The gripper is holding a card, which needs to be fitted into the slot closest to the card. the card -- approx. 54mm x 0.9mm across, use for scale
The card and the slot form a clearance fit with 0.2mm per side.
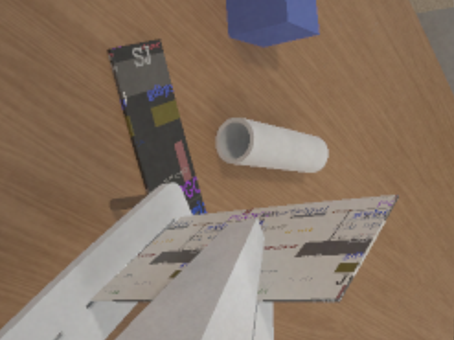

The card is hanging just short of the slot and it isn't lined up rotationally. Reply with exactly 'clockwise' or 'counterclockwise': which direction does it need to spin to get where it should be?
counterclockwise

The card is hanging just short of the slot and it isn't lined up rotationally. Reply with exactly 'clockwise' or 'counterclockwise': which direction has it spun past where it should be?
clockwise

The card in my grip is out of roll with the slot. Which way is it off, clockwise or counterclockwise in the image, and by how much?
Clockwise, by 2°.

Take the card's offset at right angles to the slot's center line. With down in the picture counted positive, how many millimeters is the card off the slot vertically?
-1.5 mm
